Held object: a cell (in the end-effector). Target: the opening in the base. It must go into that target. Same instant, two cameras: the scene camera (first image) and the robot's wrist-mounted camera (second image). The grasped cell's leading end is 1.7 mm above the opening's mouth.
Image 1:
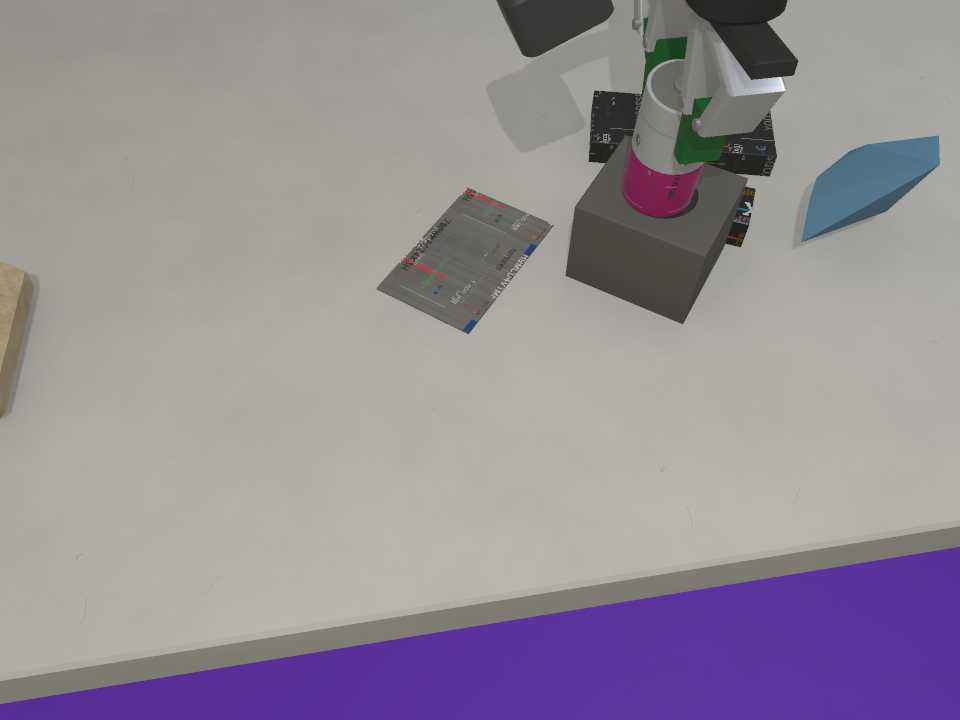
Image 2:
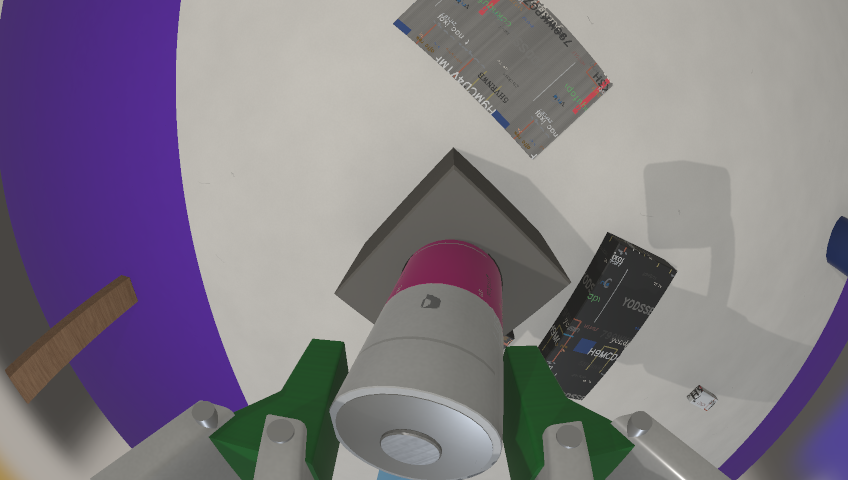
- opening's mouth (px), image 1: (660, 191)
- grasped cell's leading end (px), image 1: (656, 189)
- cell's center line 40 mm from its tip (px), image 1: (676, 125)
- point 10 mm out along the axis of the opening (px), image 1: (664, 175)
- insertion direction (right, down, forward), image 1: [-0.01, 0.59, 0.81]
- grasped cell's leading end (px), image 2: (451, 285)
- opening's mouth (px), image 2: (451, 287)
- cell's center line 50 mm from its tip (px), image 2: (422, 402)
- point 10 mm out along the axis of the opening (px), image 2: (450, 304)
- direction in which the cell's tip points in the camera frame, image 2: [0.19, -0.37, 0.91]
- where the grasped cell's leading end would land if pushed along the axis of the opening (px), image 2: (451, 282)
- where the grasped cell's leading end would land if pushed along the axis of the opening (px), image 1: (655, 192)
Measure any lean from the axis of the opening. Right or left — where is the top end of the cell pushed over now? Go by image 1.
It is pushed over to the right.
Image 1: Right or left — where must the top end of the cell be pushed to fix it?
It must be pushed to the left.
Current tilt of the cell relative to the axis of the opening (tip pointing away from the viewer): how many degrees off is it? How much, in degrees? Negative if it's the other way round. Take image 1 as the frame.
+6
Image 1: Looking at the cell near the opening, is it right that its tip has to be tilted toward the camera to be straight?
Yes
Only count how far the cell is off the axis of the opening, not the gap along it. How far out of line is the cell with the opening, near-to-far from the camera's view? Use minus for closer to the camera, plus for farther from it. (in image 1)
-0.9 mm
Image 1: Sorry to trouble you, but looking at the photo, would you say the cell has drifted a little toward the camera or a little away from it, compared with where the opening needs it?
toward
